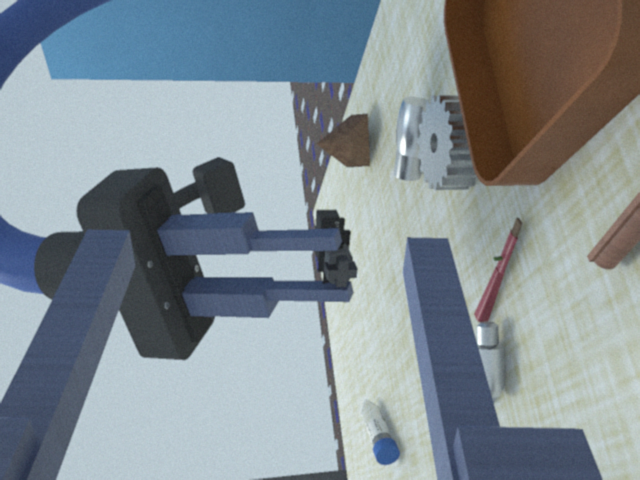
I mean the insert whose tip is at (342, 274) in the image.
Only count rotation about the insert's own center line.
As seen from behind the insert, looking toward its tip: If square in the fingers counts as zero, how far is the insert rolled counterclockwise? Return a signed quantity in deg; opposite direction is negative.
16

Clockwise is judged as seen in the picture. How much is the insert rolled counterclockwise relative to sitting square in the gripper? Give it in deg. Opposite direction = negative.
-16
